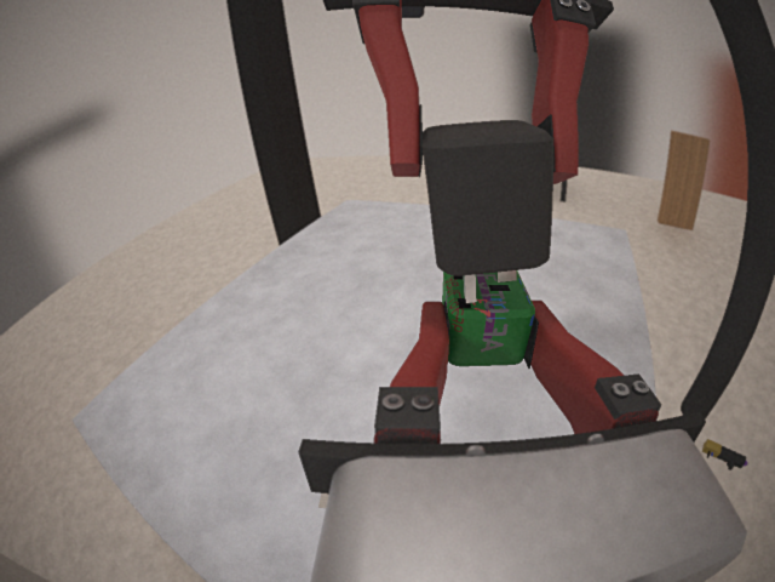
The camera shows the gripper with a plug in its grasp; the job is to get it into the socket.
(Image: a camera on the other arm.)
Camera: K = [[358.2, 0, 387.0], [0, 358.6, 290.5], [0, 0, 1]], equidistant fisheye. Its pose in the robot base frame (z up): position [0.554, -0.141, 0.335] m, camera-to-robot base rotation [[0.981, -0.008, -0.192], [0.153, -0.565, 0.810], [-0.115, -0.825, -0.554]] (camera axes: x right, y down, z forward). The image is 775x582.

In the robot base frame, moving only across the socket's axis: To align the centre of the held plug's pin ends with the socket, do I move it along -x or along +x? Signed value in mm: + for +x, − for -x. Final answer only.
-1.9
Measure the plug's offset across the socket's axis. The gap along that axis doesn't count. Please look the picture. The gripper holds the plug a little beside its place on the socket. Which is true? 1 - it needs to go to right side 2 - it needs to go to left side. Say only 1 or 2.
2
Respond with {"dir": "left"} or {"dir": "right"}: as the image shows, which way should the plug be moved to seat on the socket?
{"dir": "left"}
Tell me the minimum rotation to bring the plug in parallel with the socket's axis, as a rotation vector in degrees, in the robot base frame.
[0, 6, 0]
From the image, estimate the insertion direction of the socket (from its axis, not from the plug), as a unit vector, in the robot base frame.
[-0.07, -0.02, -1.00]
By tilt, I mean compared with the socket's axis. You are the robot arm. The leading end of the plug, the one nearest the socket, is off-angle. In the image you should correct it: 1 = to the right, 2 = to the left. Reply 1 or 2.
2
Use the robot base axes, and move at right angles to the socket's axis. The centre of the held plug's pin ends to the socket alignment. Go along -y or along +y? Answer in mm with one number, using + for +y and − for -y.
+2.4
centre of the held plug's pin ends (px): [488, 281]
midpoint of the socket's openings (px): [482, 288]
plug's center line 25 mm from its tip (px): [487, 227]
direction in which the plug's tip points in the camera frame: [0.16, 0.83, 0.54]
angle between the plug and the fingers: 27°
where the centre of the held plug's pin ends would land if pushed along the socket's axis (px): [487, 291]
